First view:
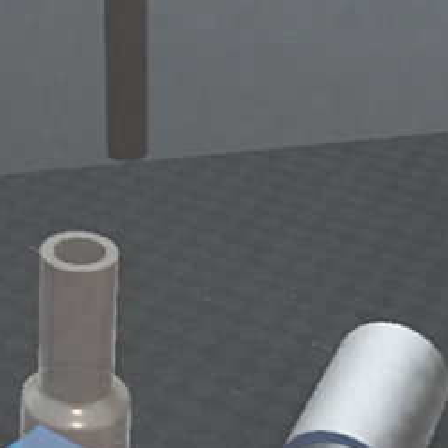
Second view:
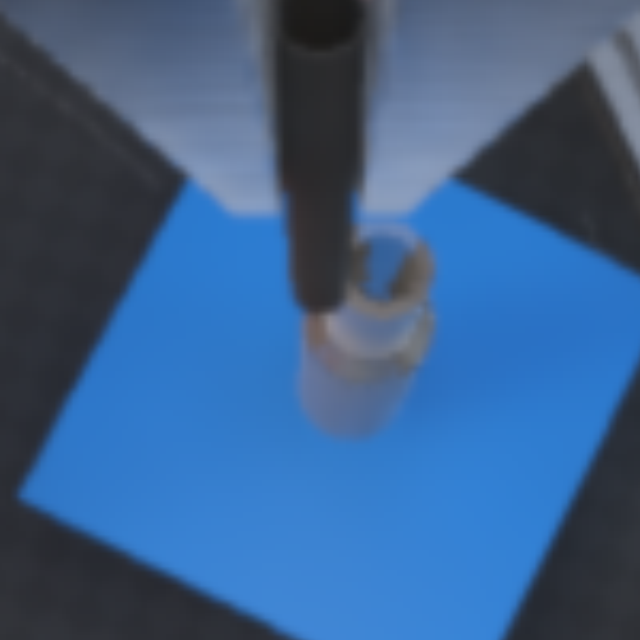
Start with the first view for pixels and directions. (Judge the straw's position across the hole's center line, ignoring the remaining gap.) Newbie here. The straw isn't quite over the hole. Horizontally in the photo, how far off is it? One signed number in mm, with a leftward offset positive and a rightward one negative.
-8 mm
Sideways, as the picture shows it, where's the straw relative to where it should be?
Too far right
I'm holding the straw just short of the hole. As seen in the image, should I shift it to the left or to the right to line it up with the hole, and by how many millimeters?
To the left, 8 mm
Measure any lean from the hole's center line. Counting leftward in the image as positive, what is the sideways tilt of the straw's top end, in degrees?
2°
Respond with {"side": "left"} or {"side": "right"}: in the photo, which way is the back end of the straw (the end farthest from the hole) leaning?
{"side": "left"}
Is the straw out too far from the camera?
No
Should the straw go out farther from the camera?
Yes
